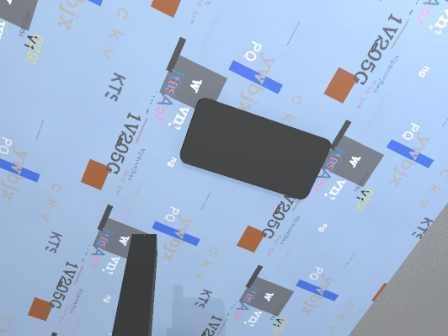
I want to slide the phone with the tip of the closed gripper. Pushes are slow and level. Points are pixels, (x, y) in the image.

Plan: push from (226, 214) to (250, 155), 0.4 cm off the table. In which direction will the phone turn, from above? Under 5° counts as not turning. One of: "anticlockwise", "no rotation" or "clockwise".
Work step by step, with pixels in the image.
In the image, it goes mostly up.
The center of mass is at (254, 150).
The push's line passes through the center of mass.
Pushing up, through the center of mass, slides it with almost no turn.
Answer: no rotation
